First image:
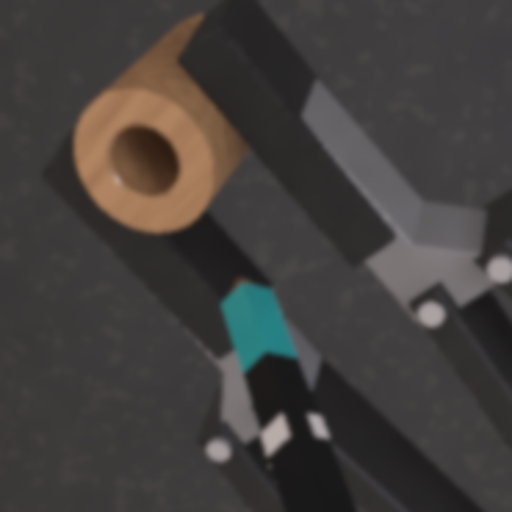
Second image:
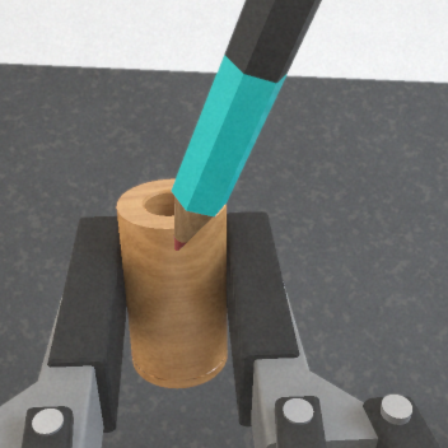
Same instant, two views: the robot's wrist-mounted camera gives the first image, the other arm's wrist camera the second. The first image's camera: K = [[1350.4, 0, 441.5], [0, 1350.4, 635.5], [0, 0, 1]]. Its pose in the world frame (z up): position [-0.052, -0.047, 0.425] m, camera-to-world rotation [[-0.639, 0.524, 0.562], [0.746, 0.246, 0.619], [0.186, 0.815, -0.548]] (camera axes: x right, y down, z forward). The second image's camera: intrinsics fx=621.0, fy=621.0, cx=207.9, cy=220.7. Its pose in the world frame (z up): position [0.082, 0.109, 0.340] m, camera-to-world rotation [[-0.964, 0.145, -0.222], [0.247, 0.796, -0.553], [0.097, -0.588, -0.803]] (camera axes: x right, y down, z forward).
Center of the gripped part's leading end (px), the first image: [240, 280]
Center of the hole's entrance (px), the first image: [143, 162]
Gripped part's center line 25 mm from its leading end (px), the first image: [262, 344]
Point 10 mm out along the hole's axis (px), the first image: [122, 186]
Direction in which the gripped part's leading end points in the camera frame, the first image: [-0.25, -0.59, 0.77]
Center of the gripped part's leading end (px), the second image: [176, 248]
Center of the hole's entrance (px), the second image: [171, 201]
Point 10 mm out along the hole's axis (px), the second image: [169, 157]
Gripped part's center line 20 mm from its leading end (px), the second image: [214, 160]
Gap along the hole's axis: 2.5 mm
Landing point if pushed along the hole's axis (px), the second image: [177, 260]
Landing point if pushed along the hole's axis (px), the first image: [244, 274]
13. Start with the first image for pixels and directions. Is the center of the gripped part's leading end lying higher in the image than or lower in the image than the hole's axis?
Lower
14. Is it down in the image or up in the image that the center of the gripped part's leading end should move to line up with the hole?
Up
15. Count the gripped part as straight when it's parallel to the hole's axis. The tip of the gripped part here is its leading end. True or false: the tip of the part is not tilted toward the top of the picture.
True
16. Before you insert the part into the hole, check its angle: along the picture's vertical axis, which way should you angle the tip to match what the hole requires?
Up
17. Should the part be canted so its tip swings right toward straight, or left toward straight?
Right
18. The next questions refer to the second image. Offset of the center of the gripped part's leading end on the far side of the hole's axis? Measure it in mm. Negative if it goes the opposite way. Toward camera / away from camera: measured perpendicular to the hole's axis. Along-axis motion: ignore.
-23.1
